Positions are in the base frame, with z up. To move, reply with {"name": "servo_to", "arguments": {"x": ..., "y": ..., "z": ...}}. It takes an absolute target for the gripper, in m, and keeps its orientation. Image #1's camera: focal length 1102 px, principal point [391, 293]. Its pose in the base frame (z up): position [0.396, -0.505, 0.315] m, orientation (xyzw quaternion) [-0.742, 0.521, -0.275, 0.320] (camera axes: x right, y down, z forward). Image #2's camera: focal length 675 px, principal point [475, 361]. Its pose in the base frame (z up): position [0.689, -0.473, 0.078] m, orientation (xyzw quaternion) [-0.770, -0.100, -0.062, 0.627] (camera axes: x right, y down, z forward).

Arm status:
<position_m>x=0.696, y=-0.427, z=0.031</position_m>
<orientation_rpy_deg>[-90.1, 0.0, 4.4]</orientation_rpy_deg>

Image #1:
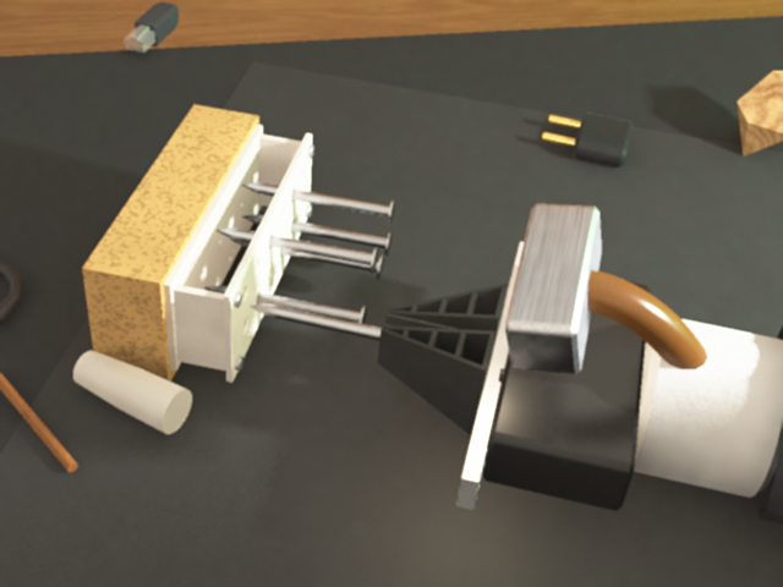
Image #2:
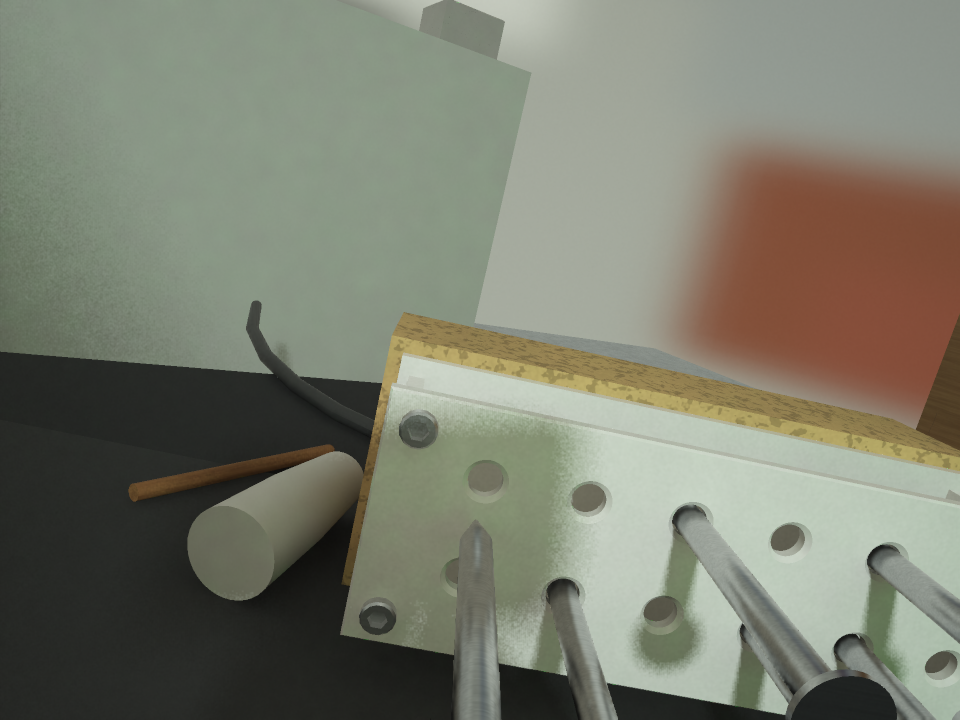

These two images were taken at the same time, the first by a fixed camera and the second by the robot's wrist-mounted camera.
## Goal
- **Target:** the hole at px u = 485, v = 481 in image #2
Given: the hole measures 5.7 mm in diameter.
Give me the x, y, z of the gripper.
x=0.696, y=-0.427, z=0.031
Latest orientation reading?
[-90.1, 0.0, 4.4]
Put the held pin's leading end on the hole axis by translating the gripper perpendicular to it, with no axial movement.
{"name": "servo_to", "arguments": {"x": 0.696, "y": -0.427, "z": 0.037}}
